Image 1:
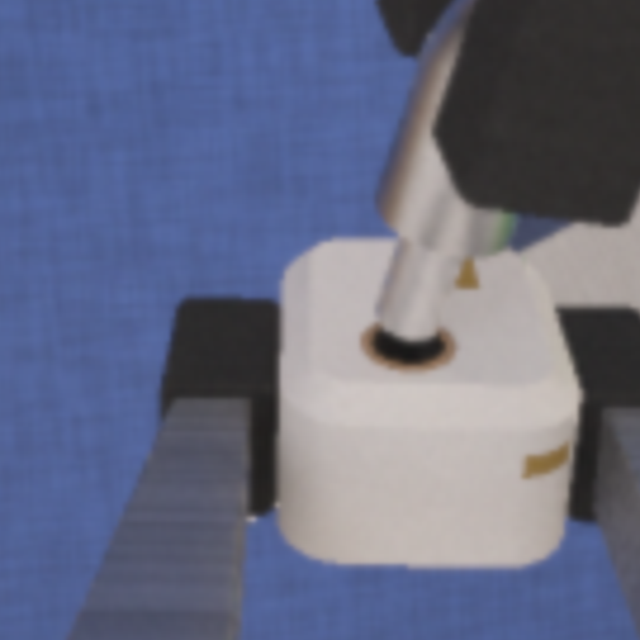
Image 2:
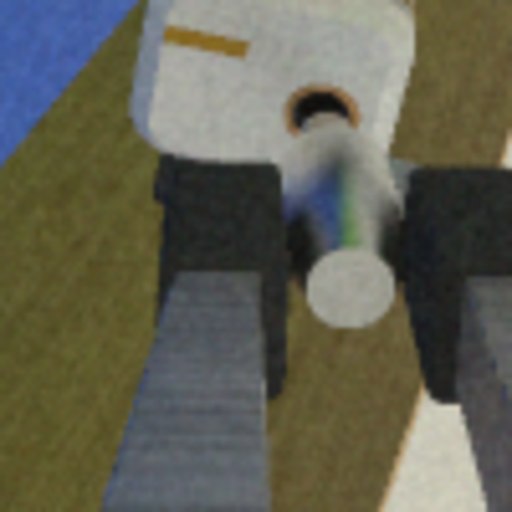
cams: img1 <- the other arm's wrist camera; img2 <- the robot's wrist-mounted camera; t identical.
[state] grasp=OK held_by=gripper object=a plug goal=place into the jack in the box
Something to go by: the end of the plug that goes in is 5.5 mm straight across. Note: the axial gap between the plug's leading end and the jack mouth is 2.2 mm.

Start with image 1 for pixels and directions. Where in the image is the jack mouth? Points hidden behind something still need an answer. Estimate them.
(408, 344)

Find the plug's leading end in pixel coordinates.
(403, 325)

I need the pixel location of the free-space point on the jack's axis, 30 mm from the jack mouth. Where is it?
(431, 3)

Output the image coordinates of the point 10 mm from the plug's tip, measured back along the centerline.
(439, 226)

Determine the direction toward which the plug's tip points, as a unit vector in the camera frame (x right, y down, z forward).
[-0.26, 0.87, 0.42]

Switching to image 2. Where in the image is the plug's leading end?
(325, 133)

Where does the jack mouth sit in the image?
(321, 116)

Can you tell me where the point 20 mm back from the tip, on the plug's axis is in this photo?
(339, 223)

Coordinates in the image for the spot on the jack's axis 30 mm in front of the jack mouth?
(301, 315)

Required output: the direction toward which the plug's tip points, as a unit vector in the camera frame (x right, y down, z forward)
[-0.03, -0.23, 0.97]

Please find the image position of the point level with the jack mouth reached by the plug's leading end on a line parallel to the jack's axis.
(326, 121)

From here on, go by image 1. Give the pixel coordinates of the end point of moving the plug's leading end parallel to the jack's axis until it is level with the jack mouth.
(402, 348)

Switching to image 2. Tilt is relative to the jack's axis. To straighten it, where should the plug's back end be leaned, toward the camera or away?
It should be leaned away from the camera.

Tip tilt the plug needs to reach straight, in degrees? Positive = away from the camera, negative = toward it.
-12.1°

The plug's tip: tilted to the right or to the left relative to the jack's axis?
Left

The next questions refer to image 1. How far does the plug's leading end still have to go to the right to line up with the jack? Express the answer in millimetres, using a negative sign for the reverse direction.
0.5
